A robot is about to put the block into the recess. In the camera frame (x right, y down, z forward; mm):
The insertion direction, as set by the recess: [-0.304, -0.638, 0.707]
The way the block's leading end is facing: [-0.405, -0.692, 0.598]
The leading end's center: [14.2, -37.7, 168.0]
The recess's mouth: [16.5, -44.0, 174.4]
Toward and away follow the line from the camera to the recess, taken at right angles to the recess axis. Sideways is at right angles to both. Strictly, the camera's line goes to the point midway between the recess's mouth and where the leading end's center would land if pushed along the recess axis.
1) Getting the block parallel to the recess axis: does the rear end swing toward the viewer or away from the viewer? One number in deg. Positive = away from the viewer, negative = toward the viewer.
-9
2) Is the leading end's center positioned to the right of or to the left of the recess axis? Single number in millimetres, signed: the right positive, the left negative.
-4
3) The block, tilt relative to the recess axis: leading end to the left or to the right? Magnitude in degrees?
left, 1 deg
